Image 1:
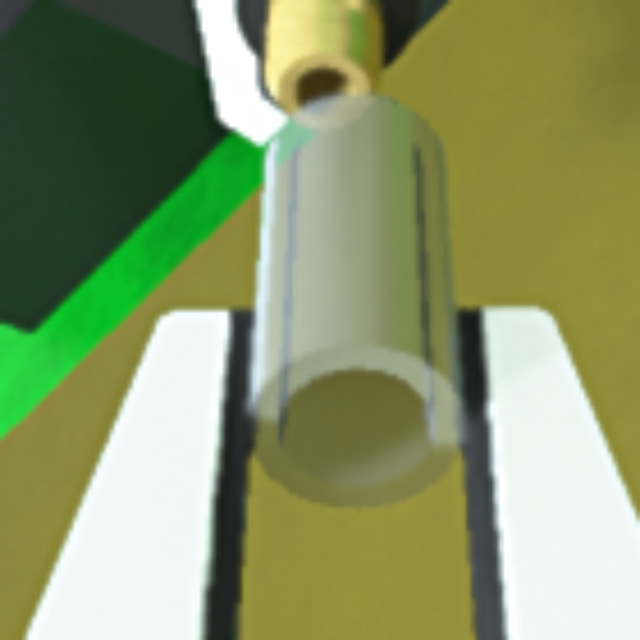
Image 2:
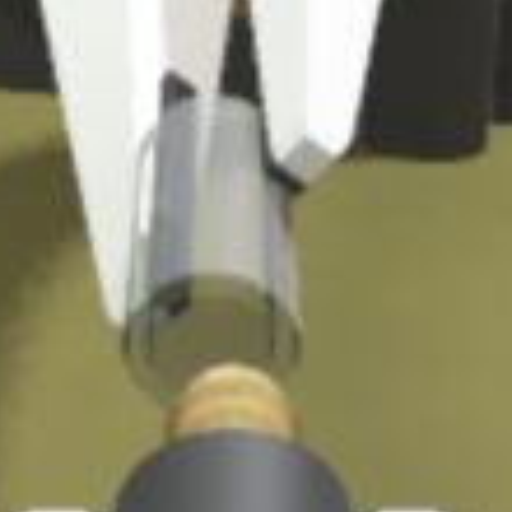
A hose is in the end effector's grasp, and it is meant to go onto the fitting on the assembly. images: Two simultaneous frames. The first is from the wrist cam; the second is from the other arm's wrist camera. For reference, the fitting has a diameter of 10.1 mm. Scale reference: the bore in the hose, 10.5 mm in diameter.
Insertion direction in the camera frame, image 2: [0.00, 0.47, -0.88]
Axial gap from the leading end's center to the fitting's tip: 10.9 mm
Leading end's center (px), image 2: [210, 349]
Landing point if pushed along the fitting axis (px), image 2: [209, 431]
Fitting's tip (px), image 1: [323, 91]
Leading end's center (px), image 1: [356, 166]
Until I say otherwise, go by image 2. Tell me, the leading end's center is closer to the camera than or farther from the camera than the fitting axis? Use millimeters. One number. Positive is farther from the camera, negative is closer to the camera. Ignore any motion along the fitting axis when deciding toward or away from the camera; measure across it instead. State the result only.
2.2
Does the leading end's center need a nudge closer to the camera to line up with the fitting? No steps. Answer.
Yes
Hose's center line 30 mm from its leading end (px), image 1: [356, 428]
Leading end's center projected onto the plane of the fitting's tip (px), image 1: [356, 91]
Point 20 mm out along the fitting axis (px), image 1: [319, 237]
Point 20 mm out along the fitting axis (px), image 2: [232, 265]
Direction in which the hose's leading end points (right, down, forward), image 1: [-0.02, -0.48, 0.88]
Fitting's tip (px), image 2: [232, 408]
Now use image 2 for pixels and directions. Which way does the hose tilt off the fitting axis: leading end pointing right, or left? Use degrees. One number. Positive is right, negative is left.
0
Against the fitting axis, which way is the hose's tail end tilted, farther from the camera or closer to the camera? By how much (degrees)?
0 deg
